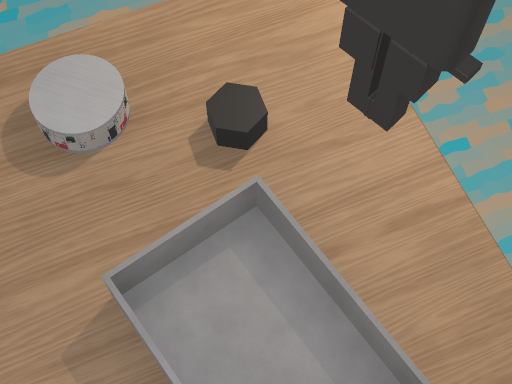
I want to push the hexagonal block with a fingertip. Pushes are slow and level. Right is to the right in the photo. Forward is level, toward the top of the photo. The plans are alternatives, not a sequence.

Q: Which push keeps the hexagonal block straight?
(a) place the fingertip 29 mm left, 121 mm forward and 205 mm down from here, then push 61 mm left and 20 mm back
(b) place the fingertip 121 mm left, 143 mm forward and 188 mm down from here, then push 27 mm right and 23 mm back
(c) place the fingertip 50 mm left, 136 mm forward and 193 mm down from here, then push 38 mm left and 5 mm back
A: (b)

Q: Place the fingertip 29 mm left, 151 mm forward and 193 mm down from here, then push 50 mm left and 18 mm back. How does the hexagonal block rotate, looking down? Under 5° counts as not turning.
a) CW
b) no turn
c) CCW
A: c

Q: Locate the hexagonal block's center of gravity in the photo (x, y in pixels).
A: (237, 116)

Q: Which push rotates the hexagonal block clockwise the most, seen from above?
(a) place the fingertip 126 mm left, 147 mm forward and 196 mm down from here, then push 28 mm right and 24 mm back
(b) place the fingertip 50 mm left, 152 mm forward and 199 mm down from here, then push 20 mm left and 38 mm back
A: (b)

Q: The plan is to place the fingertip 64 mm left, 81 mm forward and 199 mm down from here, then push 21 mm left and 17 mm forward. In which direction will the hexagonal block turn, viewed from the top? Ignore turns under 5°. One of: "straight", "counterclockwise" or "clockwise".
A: clockwise

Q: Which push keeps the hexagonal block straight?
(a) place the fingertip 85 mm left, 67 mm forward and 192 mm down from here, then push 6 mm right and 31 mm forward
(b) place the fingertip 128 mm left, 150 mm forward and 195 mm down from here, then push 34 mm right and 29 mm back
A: (b)
